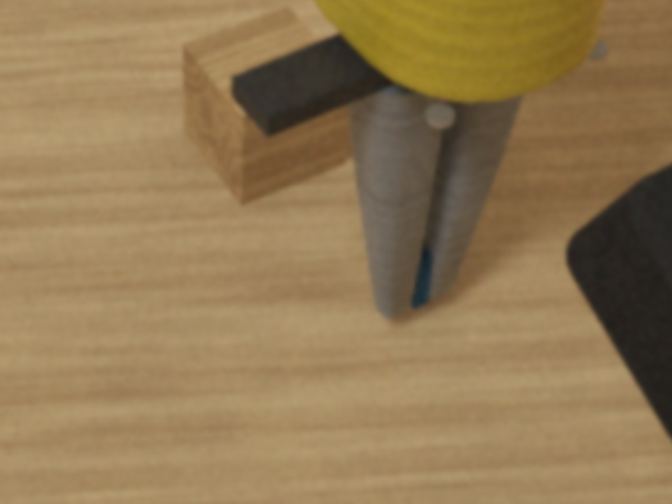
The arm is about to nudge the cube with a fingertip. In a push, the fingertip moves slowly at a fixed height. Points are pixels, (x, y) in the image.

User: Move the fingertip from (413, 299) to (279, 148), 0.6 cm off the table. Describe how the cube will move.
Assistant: It slides along with almost no turn.
